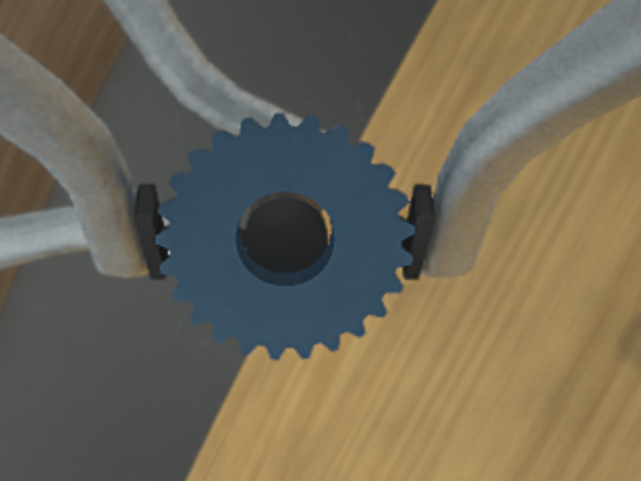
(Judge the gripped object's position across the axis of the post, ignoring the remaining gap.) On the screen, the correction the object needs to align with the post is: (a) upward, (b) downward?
(b) downward
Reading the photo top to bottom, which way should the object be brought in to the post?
Toward the bottom
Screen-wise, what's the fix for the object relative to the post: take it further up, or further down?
Take it further down on the screen.
